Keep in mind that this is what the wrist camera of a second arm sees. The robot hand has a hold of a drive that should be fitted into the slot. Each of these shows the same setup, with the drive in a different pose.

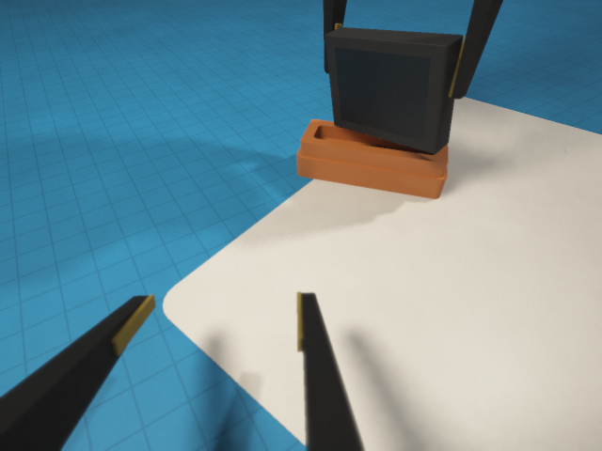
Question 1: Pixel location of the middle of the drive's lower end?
[386, 132]
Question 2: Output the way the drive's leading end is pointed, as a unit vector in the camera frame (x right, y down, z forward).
[0.16, 0.73, 0.66]

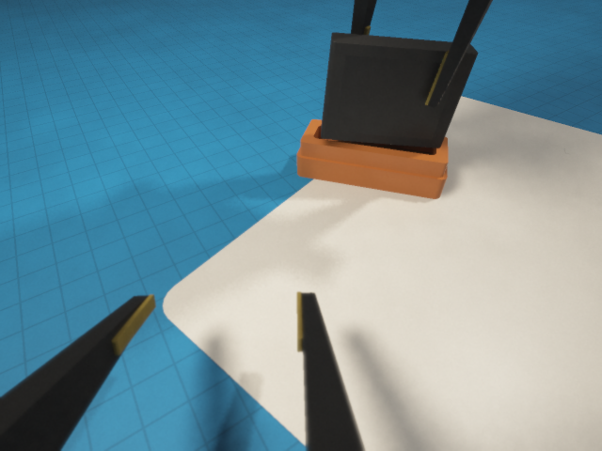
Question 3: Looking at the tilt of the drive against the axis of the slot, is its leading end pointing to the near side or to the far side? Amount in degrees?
0.0 deg
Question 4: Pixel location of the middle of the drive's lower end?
[379, 137]
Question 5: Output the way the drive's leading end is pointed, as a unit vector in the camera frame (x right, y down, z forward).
[-0.06, 0.70, 0.71]

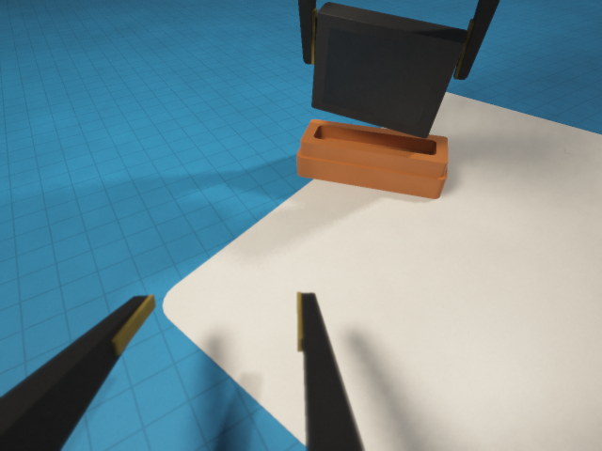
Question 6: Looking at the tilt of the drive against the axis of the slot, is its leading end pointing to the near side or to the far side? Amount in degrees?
7.3 deg to the far side
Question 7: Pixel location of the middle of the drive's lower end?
[369, 116]
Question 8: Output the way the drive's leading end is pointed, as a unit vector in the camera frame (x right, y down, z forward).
[-0.04, 0.61, 0.79]

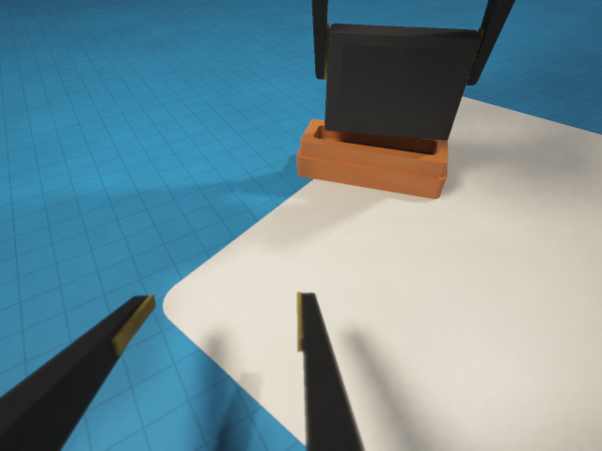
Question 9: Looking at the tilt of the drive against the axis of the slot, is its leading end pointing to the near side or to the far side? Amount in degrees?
0.0 deg
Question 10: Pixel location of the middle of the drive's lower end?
[384, 129]
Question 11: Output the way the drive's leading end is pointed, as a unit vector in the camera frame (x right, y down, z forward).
[0.00, 0.72, 0.70]

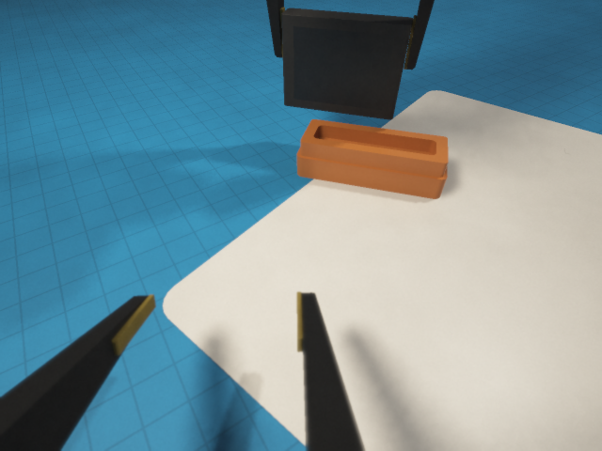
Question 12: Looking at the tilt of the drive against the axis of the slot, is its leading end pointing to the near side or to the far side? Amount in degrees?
0.1 deg to the near side
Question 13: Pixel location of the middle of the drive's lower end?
[338, 107]
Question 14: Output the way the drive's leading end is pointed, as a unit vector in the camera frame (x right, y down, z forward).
[-0.01, 0.72, 0.70]

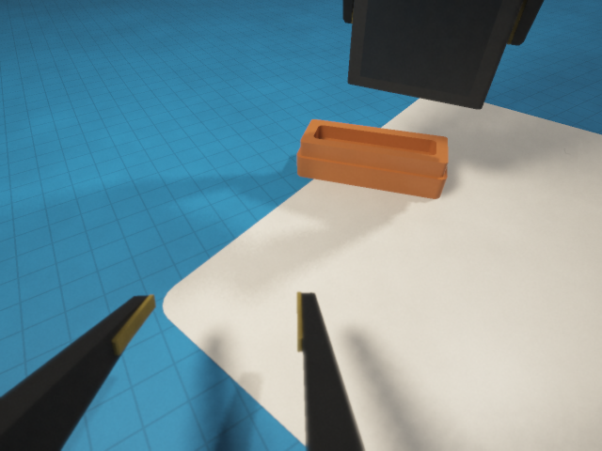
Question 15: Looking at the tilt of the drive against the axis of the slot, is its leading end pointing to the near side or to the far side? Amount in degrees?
2.0 deg to the far side
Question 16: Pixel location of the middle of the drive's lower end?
[413, 90]
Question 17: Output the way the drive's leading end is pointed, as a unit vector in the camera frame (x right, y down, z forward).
[0.01, 0.69, 0.72]

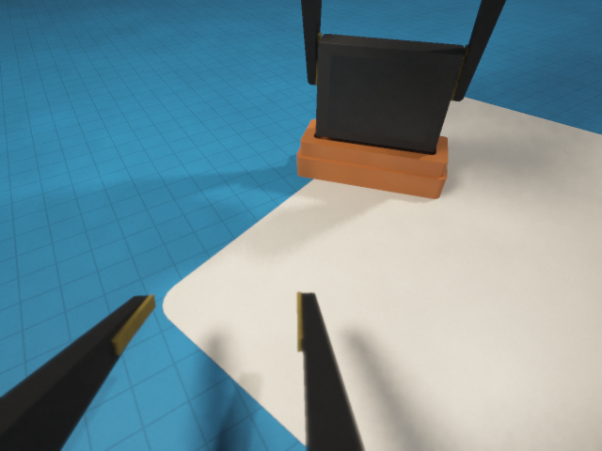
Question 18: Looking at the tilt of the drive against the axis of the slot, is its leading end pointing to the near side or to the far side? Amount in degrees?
0.0 deg
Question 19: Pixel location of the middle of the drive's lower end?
[374, 137]
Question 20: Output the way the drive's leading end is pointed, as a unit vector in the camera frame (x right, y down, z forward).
[0.00, 0.72, 0.70]

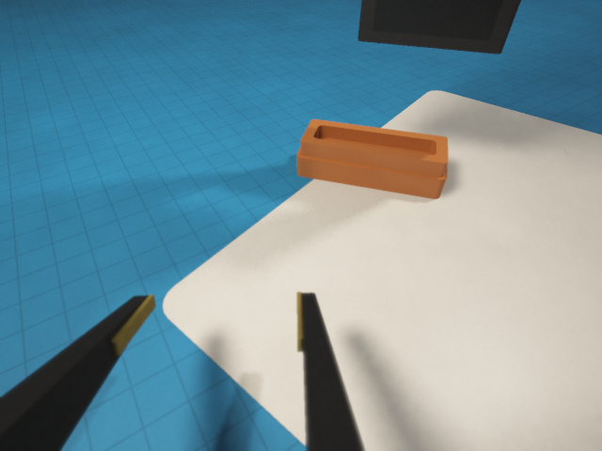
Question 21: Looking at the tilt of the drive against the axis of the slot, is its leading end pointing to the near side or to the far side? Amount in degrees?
0.0 deg
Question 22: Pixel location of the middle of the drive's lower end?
[426, 43]
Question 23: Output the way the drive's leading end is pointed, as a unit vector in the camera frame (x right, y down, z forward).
[0.00, 0.72, 0.70]
